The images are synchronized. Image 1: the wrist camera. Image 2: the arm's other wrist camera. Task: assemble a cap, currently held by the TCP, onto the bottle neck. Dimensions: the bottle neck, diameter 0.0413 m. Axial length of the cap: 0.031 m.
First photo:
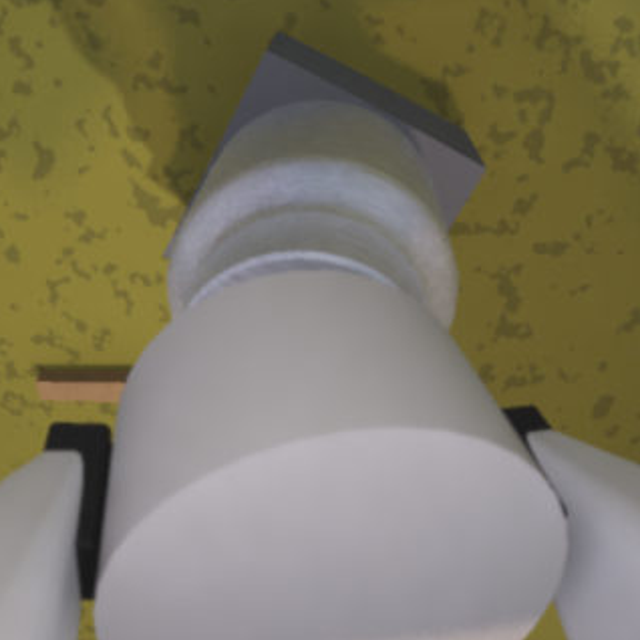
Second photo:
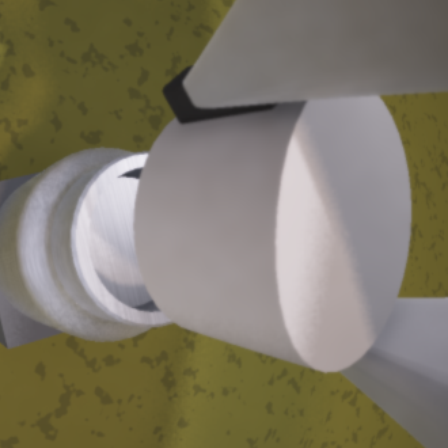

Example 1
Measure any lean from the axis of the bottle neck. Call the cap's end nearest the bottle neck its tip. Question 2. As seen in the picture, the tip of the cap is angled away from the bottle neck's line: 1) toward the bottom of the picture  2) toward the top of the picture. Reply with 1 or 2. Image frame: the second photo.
2
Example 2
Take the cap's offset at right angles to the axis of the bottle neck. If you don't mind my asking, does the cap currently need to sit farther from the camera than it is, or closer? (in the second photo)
closer
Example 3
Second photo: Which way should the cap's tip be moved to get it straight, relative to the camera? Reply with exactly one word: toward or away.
away
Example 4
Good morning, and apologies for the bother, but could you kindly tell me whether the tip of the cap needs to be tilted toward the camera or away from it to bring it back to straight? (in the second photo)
Away
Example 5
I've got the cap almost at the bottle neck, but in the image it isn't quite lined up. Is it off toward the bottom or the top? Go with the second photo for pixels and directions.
top
